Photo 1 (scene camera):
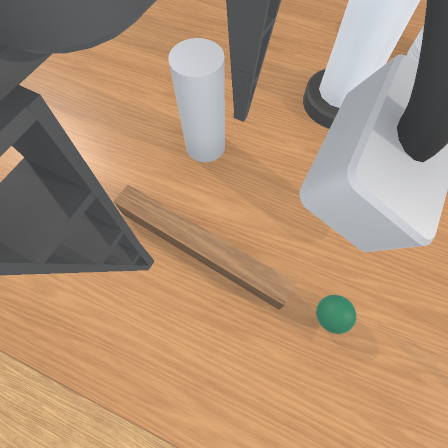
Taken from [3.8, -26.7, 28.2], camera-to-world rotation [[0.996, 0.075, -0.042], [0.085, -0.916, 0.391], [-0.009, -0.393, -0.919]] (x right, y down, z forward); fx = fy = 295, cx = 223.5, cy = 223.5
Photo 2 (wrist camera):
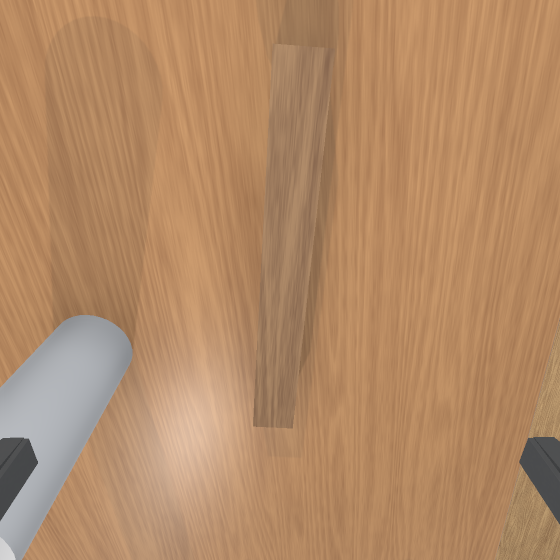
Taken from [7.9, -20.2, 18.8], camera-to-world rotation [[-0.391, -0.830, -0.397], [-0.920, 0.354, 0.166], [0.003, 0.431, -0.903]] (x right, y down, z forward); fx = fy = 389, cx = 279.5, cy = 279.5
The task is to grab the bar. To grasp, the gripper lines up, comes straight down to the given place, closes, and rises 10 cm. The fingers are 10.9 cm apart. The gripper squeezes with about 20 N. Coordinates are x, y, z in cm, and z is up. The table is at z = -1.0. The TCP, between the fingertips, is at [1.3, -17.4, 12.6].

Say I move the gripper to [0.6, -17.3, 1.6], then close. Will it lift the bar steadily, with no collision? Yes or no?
Yes

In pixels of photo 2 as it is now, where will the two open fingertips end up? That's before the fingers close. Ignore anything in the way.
[170, 273] and [395, 273]

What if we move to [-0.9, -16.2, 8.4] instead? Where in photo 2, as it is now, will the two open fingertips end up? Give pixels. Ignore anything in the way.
[113, 401] and [426, 400]

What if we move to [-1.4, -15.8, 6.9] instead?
[127, 385] and [407, 384]

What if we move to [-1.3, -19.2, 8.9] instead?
[194, 392] and [526, 392]
